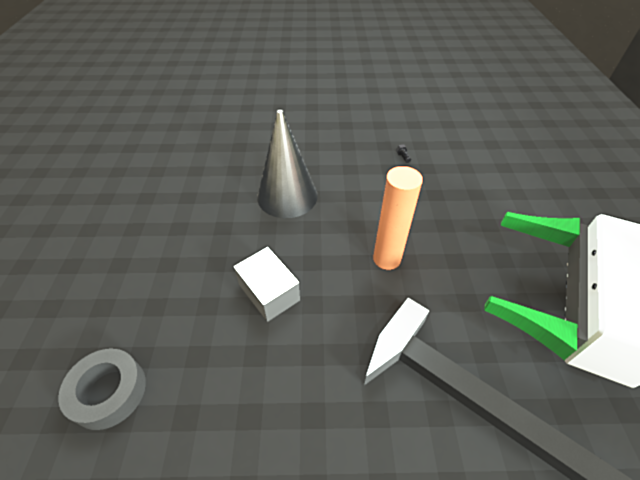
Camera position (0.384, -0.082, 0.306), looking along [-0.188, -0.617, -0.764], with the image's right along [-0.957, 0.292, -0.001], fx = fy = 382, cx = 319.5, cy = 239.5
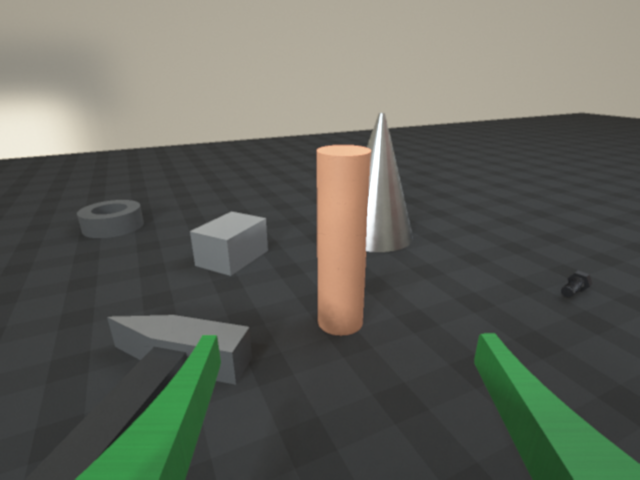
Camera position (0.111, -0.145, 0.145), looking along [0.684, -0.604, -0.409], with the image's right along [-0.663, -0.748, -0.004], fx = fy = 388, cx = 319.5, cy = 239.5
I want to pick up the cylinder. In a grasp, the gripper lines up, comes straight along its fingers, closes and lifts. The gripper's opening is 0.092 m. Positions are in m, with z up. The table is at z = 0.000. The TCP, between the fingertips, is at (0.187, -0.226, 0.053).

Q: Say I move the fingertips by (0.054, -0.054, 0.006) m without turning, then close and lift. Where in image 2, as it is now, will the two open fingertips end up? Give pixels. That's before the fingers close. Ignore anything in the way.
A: (260, 244) and (434, 243)

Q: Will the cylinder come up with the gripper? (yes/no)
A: no
